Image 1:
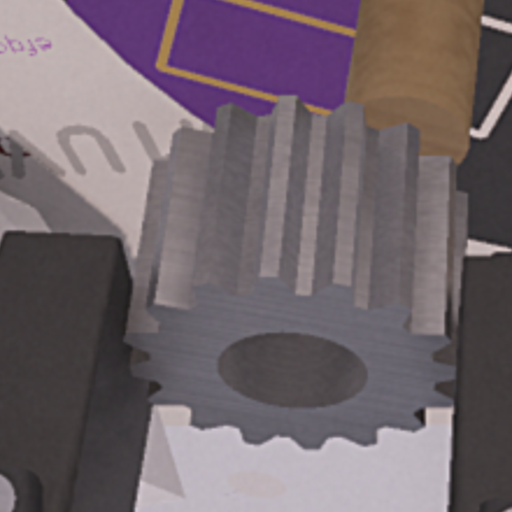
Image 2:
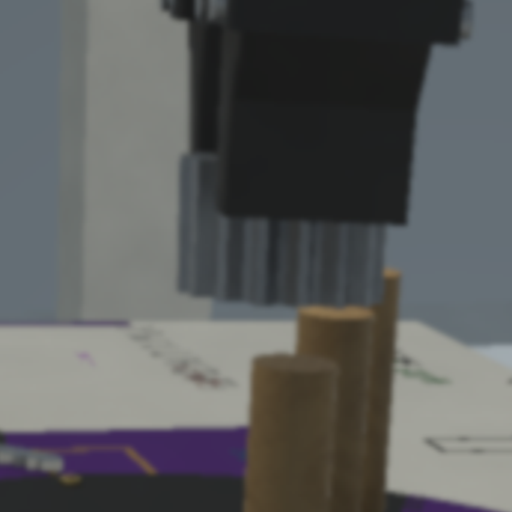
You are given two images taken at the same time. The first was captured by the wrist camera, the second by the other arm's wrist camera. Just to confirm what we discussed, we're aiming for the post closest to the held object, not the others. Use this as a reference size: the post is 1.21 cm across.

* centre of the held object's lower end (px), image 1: x=308, y=199
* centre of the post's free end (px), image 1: x=404, y=138
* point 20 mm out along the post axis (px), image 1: x=380, y=319
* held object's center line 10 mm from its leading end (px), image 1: x=299, y=295
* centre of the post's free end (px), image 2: x=294, y=362
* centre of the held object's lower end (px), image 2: x=279, y=295
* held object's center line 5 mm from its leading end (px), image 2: x=281, y=257
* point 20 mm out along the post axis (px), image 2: x=302, y=217
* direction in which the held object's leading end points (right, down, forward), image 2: [-0.07, 0.95, 0.29]
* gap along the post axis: 10.6 mm
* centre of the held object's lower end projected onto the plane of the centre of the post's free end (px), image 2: x=275, y=372
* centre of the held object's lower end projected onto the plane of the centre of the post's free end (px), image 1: x=324, y=107

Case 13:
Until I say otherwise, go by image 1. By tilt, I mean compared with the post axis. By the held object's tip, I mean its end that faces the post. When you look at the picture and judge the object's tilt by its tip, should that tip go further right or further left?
The tip should go further right.

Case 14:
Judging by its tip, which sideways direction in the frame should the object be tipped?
Right

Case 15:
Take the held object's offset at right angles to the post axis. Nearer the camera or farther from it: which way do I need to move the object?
Farther from it.

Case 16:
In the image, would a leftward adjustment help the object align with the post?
No

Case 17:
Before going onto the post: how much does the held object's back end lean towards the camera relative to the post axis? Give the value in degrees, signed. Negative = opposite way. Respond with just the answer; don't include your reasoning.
0

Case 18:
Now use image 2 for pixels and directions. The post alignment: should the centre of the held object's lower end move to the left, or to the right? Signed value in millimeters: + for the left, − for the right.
-2.5
